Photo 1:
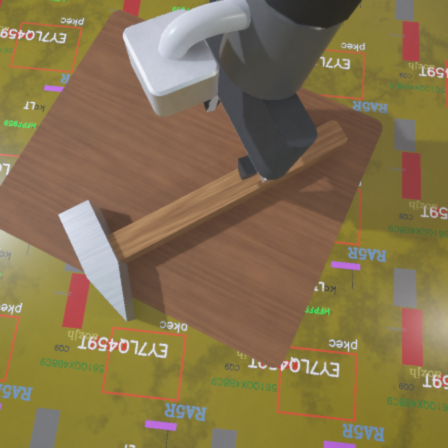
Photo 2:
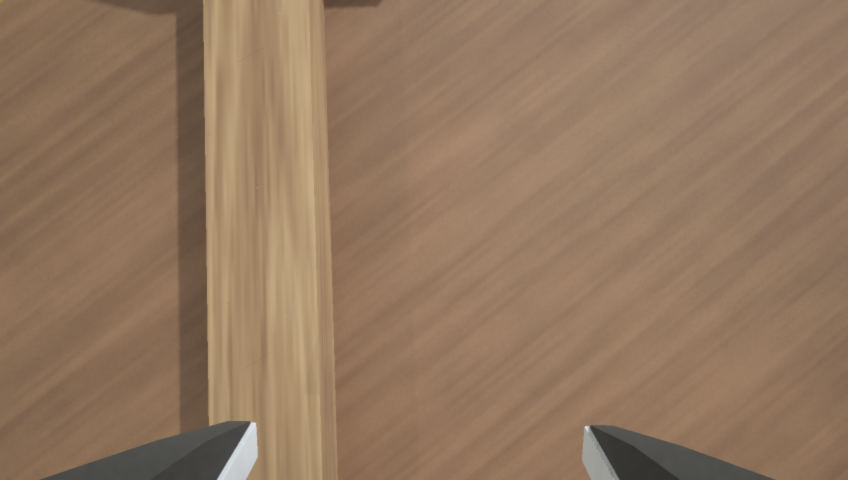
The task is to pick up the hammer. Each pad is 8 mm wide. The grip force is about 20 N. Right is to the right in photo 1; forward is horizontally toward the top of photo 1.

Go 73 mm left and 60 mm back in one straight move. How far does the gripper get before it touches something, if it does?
All the way
